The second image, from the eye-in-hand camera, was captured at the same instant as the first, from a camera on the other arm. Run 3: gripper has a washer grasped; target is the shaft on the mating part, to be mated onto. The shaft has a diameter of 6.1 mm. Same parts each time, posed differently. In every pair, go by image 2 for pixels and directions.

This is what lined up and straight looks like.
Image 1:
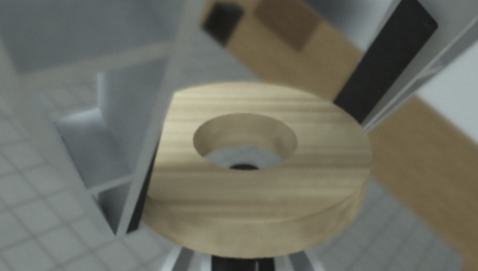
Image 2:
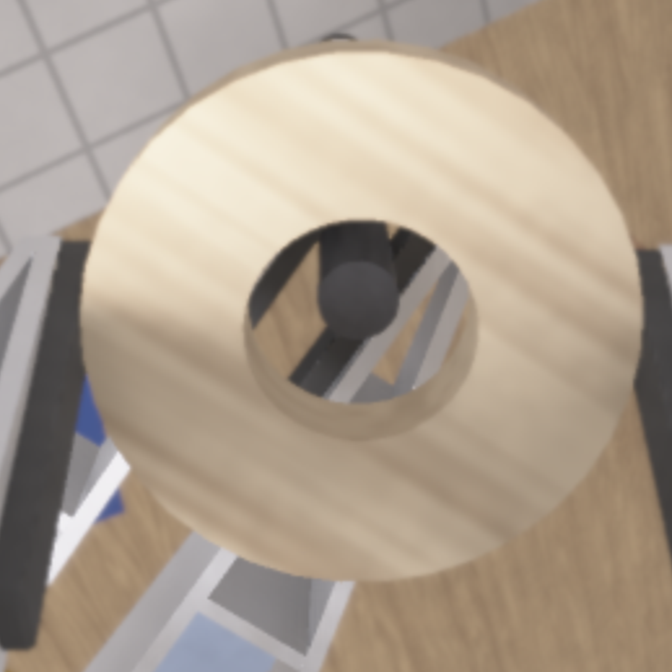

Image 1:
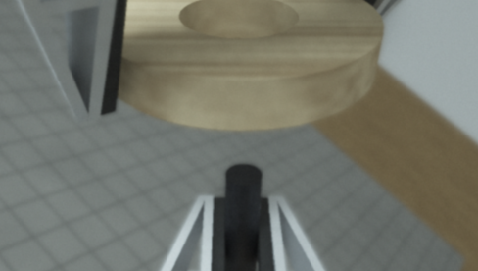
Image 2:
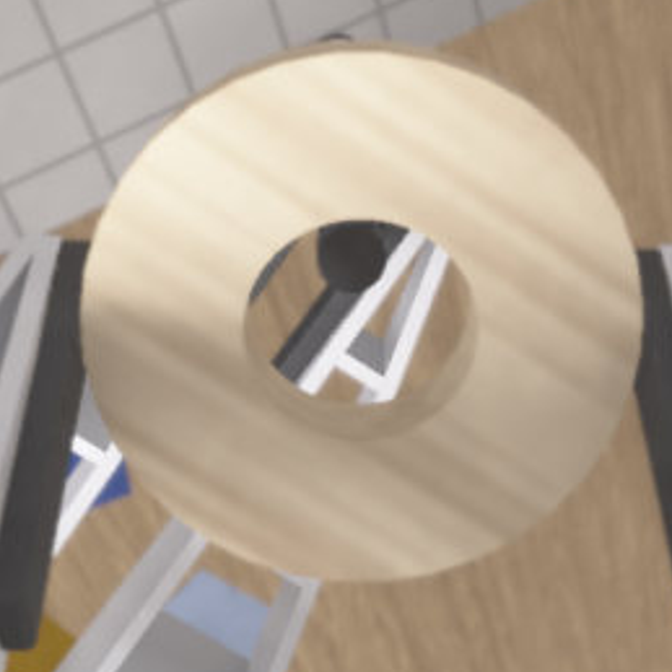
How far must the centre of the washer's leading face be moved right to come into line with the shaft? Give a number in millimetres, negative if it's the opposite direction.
-0.3
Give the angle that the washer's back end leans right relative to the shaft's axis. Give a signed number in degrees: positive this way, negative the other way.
0
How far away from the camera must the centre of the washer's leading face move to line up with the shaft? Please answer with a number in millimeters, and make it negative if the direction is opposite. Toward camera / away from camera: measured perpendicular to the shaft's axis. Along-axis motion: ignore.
+2.6
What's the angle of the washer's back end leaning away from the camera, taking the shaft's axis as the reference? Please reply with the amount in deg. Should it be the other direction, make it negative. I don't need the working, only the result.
0
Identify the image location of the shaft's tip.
x=351, y=260
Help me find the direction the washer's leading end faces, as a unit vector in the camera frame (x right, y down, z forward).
[0.02, -0.28, 0.96]

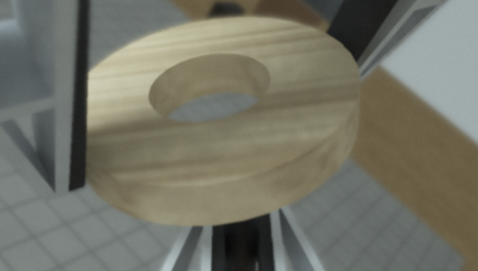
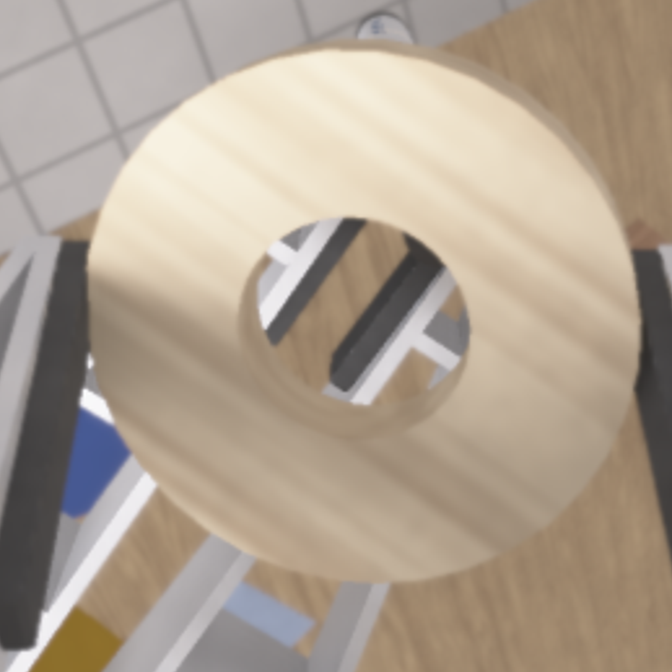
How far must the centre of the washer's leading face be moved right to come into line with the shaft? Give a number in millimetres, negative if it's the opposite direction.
+6.7
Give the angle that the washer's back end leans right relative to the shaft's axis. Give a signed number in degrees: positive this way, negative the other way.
-10
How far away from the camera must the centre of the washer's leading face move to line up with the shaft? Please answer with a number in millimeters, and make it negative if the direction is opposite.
-0.5
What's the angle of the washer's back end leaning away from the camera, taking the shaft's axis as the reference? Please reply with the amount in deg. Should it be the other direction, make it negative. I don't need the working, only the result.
-3
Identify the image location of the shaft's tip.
x=440, y=231
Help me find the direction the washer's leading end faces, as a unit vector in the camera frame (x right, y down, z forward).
[0.18, -0.26, 0.95]
